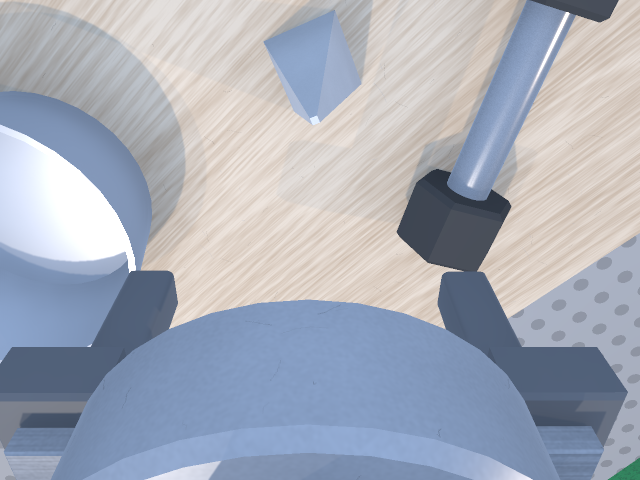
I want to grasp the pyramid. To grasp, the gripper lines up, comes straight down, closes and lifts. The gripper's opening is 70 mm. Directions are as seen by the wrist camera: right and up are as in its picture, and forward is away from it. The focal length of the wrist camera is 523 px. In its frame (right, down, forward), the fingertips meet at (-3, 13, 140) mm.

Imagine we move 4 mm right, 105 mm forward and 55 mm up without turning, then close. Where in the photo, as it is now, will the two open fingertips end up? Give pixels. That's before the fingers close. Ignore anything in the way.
(247, 149) and (396, 151)

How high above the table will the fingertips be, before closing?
64 mm

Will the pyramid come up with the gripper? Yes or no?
No

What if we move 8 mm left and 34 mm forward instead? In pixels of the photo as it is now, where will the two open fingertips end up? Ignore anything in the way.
(181, 278) and (392, 278)

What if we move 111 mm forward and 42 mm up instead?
(240, 179) and (386, 180)
